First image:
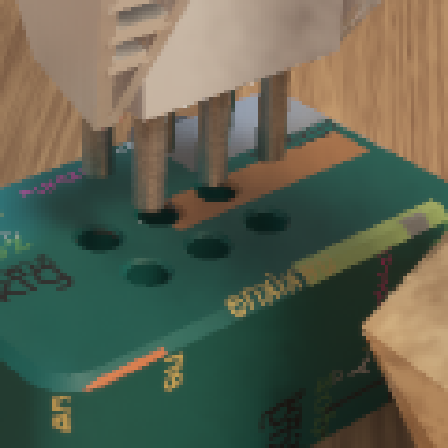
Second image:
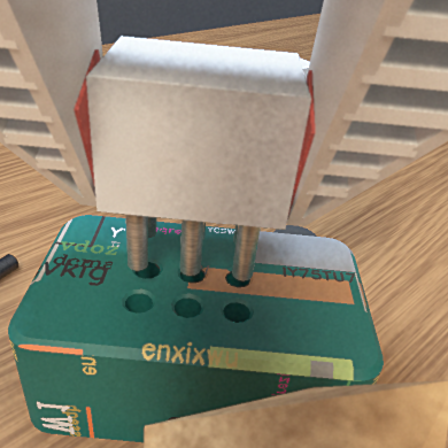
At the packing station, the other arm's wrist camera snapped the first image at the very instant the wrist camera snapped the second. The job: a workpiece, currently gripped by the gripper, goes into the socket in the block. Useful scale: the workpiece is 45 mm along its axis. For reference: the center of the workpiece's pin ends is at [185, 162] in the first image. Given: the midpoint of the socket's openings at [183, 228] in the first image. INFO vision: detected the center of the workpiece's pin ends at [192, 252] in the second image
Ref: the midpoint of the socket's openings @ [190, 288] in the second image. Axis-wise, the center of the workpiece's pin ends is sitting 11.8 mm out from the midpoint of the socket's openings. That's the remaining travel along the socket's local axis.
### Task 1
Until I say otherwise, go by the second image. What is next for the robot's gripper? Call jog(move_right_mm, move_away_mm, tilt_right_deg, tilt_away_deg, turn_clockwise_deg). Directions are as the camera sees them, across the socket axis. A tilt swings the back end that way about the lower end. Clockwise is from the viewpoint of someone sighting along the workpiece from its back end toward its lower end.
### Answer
jog(0.0, -0.1, 0, 0, 0)
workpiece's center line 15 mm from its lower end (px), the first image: [188, 72]
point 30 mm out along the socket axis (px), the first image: [189, 53]
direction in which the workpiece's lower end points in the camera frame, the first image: [-0.05, 0.84, 0.54]
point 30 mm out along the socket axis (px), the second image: [196, 187]
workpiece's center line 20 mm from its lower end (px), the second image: [197, 180]
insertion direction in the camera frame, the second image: [-0.08, 0.81, 0.58]
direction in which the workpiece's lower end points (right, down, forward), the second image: [-0.08, 0.82, 0.57]
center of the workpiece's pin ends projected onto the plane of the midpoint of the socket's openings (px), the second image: [190, 288]
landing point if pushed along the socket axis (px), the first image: [183, 228]
